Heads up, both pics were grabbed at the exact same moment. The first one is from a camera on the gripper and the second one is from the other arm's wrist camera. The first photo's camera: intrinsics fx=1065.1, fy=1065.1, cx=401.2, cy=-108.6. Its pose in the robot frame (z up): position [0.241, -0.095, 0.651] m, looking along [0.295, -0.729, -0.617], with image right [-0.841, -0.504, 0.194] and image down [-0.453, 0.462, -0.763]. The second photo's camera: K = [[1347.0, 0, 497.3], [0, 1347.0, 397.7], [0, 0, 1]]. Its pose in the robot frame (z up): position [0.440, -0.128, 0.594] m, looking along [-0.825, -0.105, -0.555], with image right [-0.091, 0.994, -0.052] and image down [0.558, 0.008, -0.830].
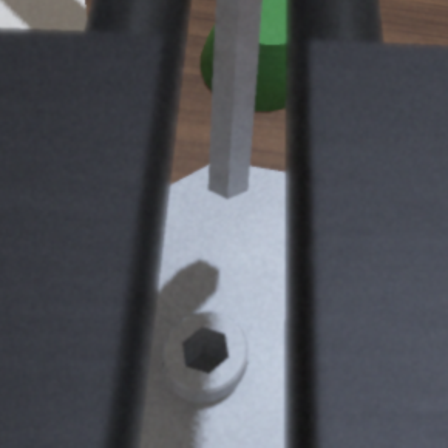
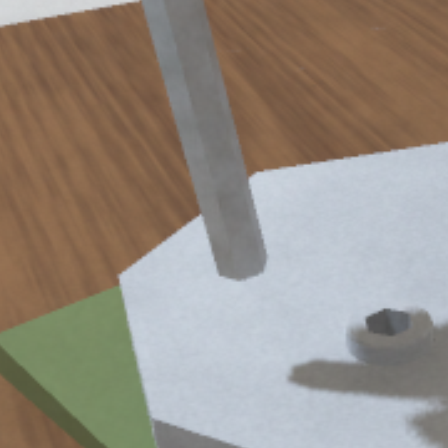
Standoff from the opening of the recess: 13.6 mm

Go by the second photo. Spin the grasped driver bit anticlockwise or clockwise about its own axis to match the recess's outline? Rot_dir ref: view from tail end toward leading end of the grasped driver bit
Anticlockwise

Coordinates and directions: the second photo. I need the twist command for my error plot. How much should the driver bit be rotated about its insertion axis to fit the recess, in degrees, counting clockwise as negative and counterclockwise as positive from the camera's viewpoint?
12°
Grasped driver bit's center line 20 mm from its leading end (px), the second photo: (207, 129)
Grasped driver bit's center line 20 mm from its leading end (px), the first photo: (234, 87)

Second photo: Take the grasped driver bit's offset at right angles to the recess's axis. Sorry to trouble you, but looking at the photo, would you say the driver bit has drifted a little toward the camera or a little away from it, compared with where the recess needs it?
toward

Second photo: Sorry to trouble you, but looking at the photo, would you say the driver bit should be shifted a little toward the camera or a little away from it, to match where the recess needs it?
away
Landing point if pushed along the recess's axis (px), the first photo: (226, 232)
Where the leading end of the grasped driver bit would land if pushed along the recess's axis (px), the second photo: (255, 354)
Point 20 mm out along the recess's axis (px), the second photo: (380, 194)
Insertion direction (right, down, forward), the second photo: [0.00, 0.80, 0.60]

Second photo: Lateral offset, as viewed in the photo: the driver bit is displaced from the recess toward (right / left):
Left
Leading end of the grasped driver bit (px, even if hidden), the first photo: (228, 183)
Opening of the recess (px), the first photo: (205, 349)
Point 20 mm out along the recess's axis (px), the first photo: (206, 277)
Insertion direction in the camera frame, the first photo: [-0.12, 0.76, 0.64]
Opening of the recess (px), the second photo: (388, 322)
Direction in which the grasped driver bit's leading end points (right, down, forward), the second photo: [0.10, 0.77, 0.63]
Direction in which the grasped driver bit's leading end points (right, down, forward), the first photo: [-0.13, 0.82, 0.55]
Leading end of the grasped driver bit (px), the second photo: (244, 268)

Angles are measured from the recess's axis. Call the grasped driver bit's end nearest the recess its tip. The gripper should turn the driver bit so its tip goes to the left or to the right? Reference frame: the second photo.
So the tip goes to the left.

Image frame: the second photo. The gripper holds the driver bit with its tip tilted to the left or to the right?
The tip is tilted to the right.
